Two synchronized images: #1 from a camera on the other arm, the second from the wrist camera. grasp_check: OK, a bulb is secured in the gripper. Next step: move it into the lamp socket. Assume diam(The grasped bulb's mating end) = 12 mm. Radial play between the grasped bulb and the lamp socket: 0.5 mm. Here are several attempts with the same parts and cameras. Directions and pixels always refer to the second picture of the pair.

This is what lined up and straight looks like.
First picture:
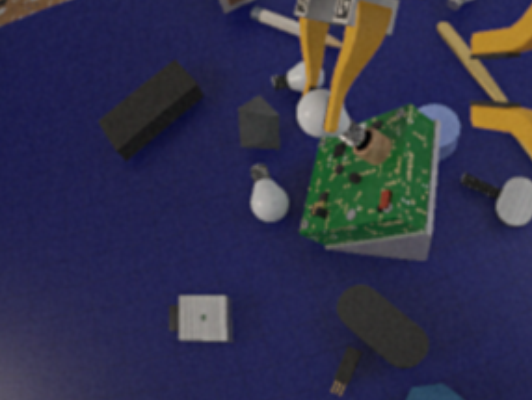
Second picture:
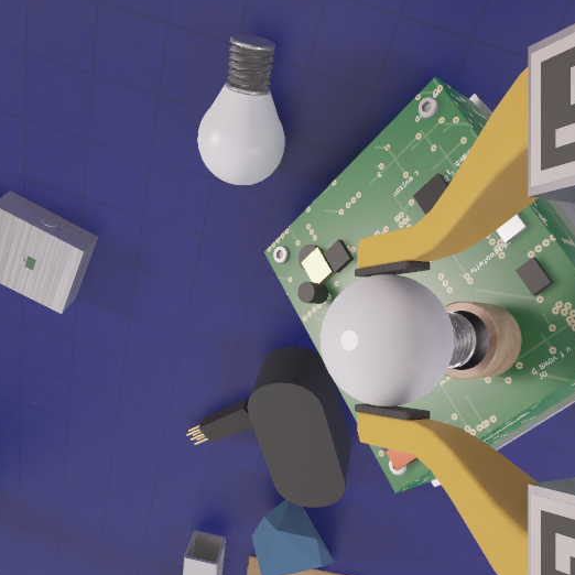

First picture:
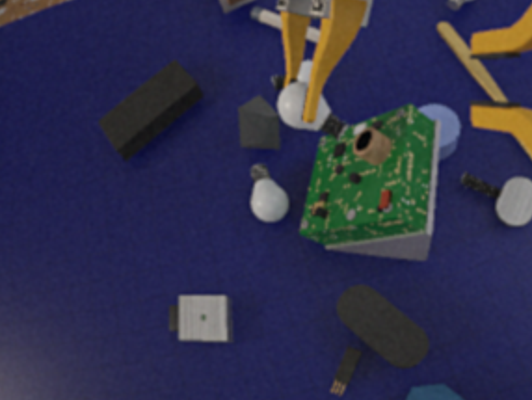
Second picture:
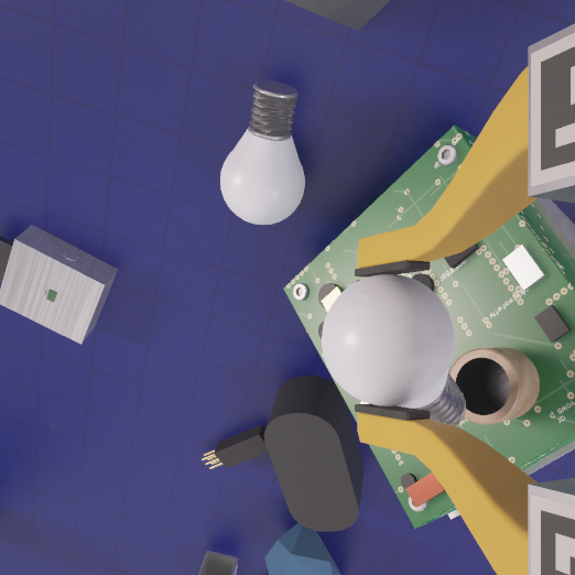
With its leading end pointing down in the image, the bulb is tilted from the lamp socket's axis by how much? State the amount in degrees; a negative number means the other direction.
33
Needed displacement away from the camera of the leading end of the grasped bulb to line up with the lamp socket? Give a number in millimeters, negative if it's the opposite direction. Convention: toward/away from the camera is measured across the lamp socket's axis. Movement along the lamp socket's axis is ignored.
-3.2
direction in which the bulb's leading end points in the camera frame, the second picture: [0.48, 0.56, 0.68]
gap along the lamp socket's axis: 15.9 mm

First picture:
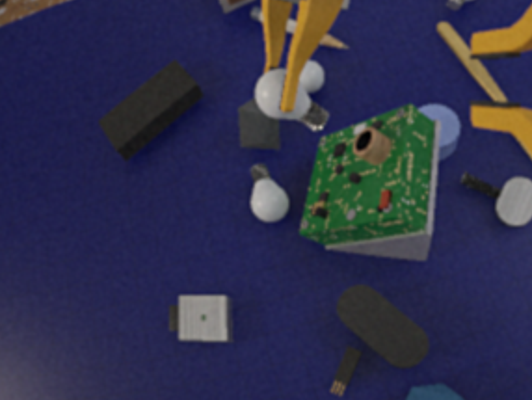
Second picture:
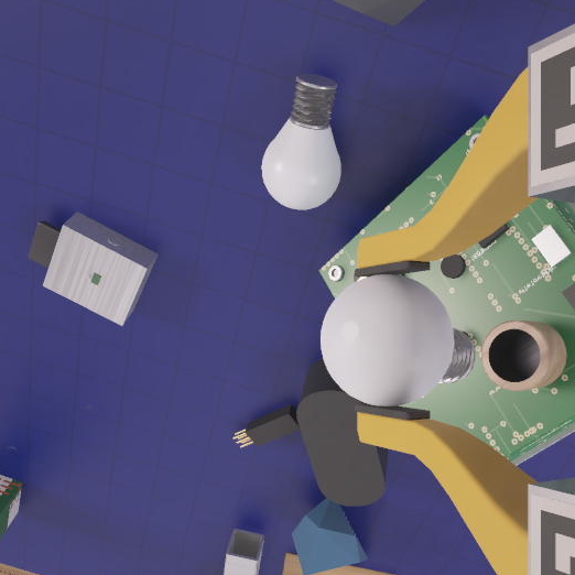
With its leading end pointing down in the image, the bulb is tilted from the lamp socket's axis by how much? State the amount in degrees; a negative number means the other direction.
7
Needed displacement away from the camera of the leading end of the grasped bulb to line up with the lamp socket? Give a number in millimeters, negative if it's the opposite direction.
-3.2
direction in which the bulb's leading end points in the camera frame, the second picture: [0.59, 0.13, 0.80]
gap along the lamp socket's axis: 27.8 mm

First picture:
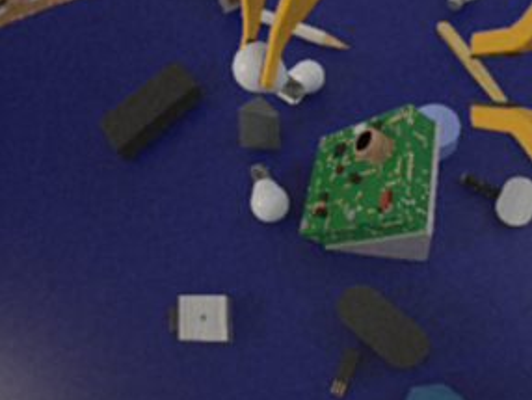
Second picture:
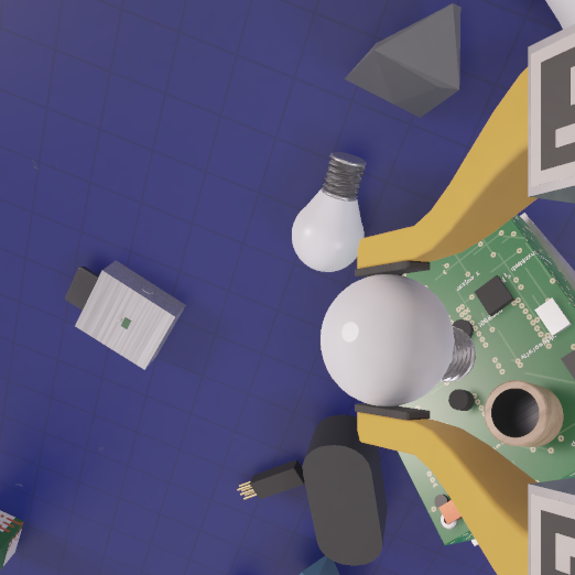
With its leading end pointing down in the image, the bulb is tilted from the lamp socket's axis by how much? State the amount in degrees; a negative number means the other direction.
-1
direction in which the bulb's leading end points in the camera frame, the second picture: [0.59, 0.12, 0.80]
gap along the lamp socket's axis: 42.8 mm

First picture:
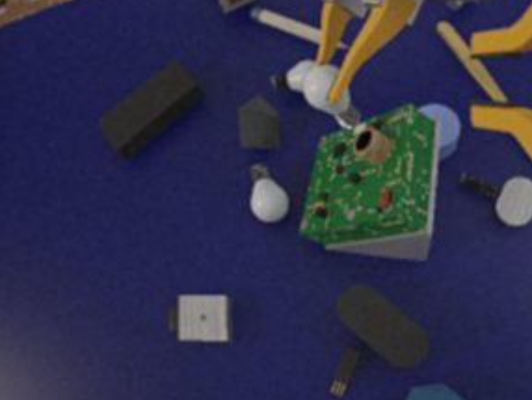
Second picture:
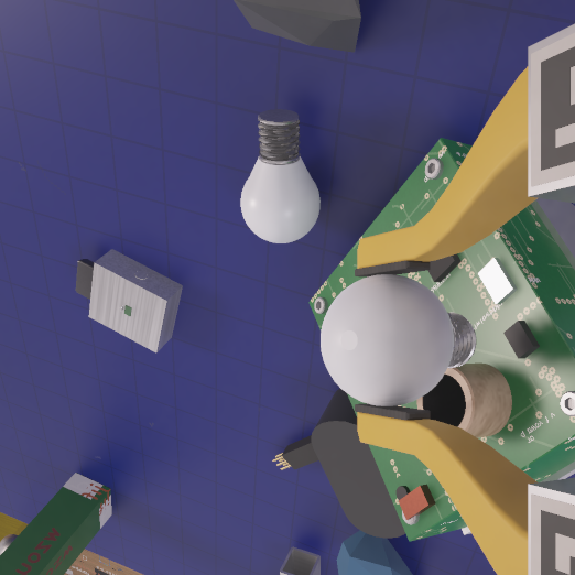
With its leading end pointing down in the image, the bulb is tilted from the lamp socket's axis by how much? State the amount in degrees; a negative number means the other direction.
-1
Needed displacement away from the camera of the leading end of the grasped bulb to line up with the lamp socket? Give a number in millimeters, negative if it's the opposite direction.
7.0
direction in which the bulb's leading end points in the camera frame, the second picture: [0.60, 0.00, 0.80]
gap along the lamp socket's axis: 4.0 mm
